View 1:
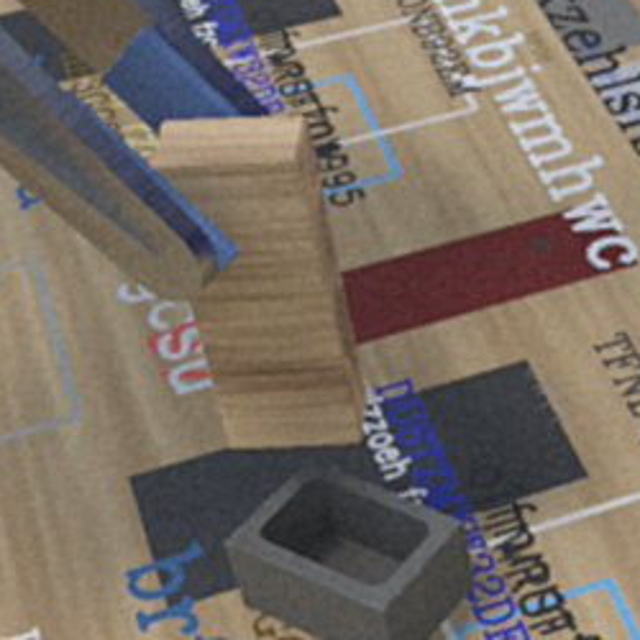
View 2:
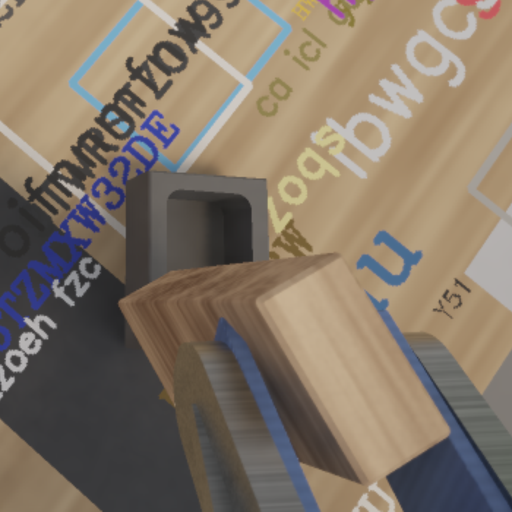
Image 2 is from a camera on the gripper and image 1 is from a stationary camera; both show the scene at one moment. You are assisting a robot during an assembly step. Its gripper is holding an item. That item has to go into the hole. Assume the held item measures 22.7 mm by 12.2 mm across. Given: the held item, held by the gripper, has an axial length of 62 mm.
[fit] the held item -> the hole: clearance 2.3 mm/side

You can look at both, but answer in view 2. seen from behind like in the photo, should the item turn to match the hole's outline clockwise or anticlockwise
clockwise

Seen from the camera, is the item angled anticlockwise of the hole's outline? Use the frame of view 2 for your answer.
Yes

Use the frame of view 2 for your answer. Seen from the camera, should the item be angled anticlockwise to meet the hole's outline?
No

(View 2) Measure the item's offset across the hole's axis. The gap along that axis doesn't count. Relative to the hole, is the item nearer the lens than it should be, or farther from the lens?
Nearer

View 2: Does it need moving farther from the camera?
Yes.

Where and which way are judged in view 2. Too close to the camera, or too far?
Too close.

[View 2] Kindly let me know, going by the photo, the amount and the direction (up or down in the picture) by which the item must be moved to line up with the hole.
Up, 14 mm

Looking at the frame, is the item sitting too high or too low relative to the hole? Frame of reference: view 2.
Too low

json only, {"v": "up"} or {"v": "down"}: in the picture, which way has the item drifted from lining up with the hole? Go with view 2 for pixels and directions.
{"v": "down"}

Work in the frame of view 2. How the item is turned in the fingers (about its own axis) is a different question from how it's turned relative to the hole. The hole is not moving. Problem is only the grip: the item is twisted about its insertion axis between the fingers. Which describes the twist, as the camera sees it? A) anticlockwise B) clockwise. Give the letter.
A
